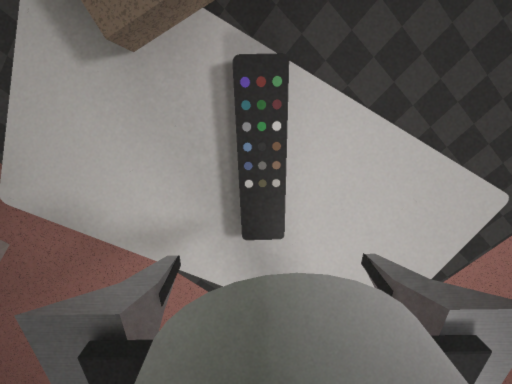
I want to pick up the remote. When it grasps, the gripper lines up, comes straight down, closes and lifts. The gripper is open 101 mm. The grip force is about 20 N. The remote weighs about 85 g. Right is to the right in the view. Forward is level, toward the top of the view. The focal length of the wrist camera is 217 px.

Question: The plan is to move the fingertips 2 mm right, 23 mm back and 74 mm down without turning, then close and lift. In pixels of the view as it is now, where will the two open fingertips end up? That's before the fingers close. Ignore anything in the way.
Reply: (210, 228) and (321, 227)

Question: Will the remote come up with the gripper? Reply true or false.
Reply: false

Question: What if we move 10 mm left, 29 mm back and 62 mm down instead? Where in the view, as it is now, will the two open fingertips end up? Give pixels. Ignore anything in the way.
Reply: (195, 241) and (311, 240)

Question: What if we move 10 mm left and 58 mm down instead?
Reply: (190, 213) and (315, 212)

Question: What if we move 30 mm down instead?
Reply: (194, 231) and (341, 230)

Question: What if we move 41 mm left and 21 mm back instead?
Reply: (113, 290) and (285, 288)
